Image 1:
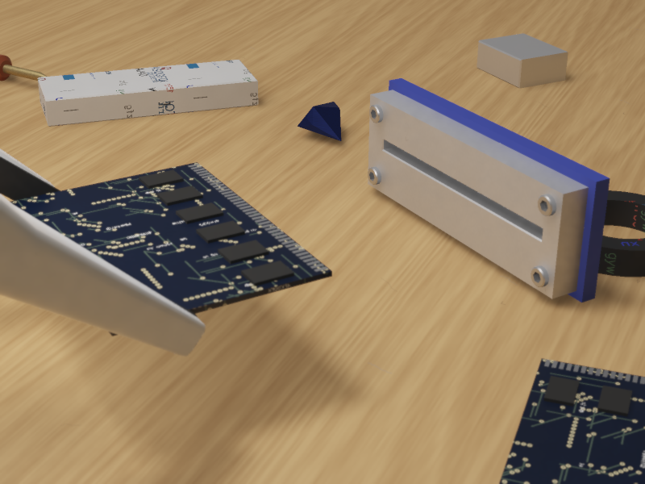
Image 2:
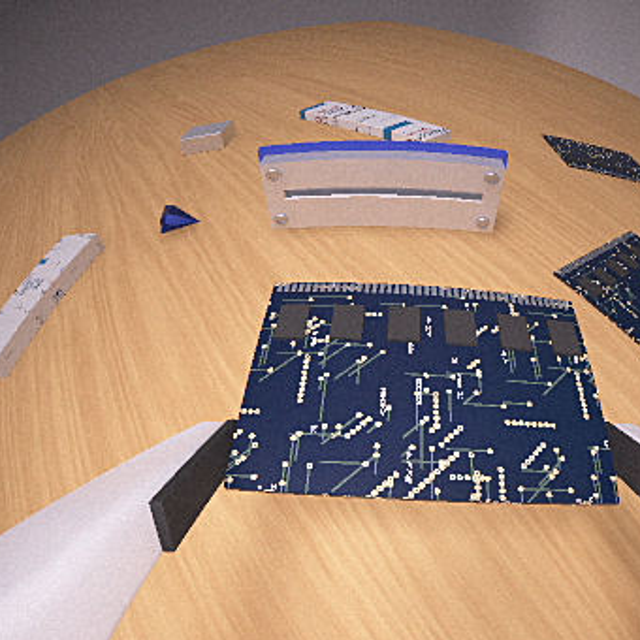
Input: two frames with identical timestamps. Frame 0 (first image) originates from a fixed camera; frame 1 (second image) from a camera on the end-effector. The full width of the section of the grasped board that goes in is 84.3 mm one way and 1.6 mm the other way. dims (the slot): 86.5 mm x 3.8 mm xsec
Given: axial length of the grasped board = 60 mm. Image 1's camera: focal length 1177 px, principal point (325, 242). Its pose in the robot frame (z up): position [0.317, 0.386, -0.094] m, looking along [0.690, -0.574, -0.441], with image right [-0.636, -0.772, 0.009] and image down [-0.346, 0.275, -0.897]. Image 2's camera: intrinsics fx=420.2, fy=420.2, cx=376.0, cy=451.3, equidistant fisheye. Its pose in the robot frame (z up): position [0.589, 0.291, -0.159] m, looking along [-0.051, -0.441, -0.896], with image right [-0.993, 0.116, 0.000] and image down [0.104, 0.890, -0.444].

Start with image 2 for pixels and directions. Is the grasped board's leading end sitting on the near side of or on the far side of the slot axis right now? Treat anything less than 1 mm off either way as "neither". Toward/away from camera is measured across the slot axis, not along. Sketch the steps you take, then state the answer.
Image 2: leading end at (426, 287), slot at (383, 191)
Image 1: leading end at (258, 213), slot at (455, 185)
Let g be the gap along the axis, d the offset away from image 2's camera, and s the offset to the right in image 2
s ≈ 13.4 mm
In image 2 it looks 26.0 mm out along the axis: 0.47 g + 0.88 d - 0.07 s = 26.0
In image 1 it looks 56.3 mm out along the axis: 0.82 g + 0.24 d - 0.52 s = 56.3
Solving: g = 80.8 mm, d = -12.6 mm
Answer: Near side
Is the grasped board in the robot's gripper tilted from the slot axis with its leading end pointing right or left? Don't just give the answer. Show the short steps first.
Leading end at (426, 287)
50 mm back along its center line: (430, 452)
If it were straight, that would be at (437, 451)
The difference has a component of 6.6 px left
At about 4.82 px/mm, that's 6.6 / 4.82 = 1.4 mm
Its rear end leans asin(1.4 / 50) = 2° that way, so its leading end points right
Answer: Right
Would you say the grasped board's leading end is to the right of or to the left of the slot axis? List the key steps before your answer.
Leading end at (426, 287), slot at (383, 191)
Gap along the axis ≈ 81.0 mm
Pushed straight in, it lands at (414, 165)
Its miss has a component of 31.9 px right
Scale that way ≈ 2.38 px/mm
Offset = 31.9 / 2.38 = 13.4 mm
Answer: Right
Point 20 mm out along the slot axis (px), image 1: (406, 198)
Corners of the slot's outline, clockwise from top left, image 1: (382, 139), (542, 229), (540, 240), (382, 149)
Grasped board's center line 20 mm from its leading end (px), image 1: (194, 228)
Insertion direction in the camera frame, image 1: [0.85, -0.22, 0.47]
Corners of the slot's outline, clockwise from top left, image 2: (284, 191), (483, 194), (482, 201), (285, 198)
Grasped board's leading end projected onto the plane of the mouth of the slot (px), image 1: (481, 159)
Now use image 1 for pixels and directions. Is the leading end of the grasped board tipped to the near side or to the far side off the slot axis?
Near side
